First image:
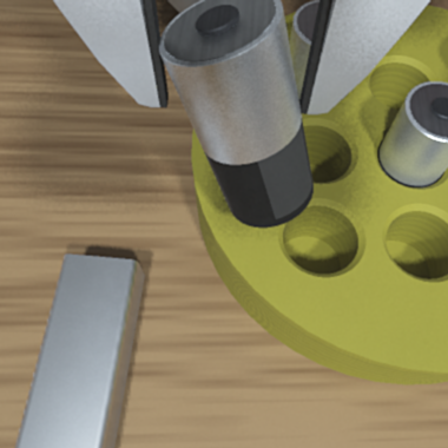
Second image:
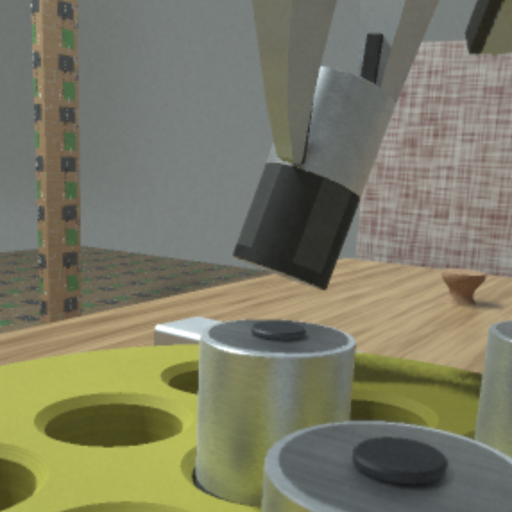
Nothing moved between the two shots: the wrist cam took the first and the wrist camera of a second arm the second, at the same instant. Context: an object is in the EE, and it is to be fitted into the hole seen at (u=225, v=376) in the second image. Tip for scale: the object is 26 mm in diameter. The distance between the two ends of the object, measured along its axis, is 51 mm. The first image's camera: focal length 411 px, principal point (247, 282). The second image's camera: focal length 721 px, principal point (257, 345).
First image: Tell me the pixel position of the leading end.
(270, 194)

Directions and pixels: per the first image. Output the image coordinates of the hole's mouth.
(322, 236)

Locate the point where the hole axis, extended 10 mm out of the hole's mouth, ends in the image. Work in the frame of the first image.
(328, 222)

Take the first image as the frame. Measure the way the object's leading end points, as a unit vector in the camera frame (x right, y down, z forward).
[0.25, 0.50, 0.83]

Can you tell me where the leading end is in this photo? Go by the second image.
(278, 273)

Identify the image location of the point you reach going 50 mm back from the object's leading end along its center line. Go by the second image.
(347, 88)

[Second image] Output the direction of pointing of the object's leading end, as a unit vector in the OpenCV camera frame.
[-0.35, 0.93, 0.07]

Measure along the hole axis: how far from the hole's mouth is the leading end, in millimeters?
23.3 mm

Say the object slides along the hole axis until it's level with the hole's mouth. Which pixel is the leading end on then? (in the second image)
(274, 360)

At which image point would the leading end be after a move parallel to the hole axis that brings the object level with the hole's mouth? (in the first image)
(263, 231)

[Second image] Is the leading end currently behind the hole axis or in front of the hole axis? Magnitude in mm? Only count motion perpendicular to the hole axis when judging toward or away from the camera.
behind, 16.8 mm

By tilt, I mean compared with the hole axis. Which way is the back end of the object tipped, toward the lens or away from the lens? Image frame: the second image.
Away from the lens

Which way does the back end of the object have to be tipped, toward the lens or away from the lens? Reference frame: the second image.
Toward the lens

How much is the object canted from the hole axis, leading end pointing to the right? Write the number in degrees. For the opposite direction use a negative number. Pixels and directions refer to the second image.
-18

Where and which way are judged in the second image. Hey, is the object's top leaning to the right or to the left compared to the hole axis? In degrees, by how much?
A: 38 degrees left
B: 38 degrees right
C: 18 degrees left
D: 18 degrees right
D

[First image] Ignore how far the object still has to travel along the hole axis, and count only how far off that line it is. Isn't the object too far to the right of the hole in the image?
No

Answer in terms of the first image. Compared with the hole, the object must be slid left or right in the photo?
Right

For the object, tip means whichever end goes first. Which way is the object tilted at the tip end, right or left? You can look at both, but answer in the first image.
Right

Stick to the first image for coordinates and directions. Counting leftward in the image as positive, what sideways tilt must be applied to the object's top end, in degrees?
-20°
